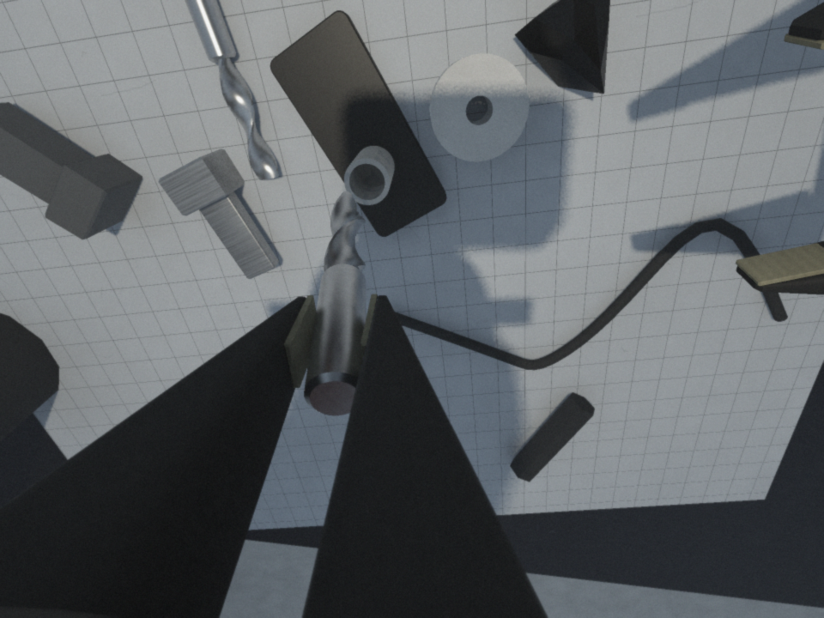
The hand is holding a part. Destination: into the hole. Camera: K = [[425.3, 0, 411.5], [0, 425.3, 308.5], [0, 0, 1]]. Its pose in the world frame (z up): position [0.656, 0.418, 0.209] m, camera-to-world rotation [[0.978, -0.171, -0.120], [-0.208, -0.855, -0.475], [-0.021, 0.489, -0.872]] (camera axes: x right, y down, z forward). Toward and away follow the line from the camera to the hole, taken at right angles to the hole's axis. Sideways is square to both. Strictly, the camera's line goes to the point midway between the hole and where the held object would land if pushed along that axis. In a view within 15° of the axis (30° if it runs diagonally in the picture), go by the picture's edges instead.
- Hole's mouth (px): (367, 182)
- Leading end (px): (349, 206)
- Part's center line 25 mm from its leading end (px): (346, 237)
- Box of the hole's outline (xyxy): [349, 163, 384, 200]
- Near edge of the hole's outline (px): (375, 166)
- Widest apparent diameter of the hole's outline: 37 px
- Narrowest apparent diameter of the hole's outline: 35 px
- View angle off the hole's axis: 14°
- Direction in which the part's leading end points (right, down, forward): [-0.09, -0.59, 0.81]

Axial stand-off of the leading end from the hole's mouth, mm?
Hard to tell from nearly end-on: probably 10 to 29 mm. A side view would help.
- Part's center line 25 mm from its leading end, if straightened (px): (337, 229)
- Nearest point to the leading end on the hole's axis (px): (359, 197)
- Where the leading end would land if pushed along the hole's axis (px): (357, 190)

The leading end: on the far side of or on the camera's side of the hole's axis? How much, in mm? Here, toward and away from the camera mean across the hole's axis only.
4.8 mm to the far side

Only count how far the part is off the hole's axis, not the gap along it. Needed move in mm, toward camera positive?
4.8 mm

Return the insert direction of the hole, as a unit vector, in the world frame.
[0.00, 0.00, -1.00]

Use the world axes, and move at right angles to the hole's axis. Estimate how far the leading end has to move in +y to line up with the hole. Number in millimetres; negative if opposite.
2.4

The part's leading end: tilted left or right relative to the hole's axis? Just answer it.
Left

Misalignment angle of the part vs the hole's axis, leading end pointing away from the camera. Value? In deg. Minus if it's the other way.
-3

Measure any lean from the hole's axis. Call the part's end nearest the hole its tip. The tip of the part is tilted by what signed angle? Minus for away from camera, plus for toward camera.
+3°

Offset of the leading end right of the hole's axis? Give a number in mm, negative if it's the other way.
-1.7
